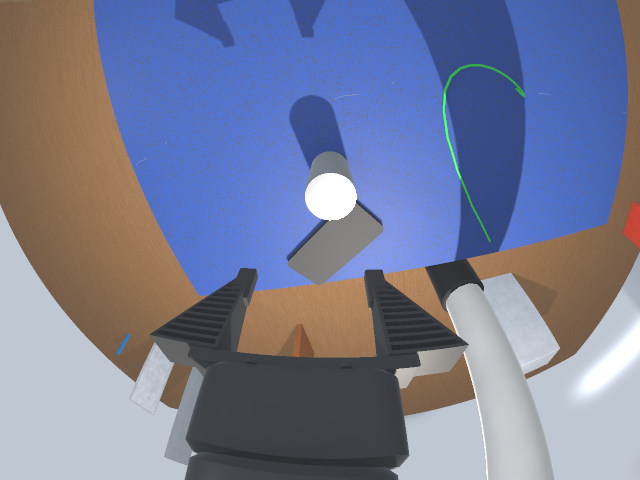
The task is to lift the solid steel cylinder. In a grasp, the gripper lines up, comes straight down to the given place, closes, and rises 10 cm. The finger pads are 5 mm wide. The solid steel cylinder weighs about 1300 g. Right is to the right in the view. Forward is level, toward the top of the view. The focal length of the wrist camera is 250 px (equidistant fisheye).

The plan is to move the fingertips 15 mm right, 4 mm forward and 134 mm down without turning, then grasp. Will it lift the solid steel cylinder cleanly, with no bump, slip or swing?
Yes.

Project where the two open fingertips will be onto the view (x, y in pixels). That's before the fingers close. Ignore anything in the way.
(302, 185) and (362, 185)

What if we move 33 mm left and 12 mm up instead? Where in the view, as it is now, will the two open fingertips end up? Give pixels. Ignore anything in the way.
(200, 283) and (305, 288)

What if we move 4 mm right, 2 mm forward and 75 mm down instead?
(282, 213) and (358, 213)

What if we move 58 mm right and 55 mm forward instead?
(365, 182) and (480, 189)

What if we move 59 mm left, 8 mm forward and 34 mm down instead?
(191, 230) and (271, 230)
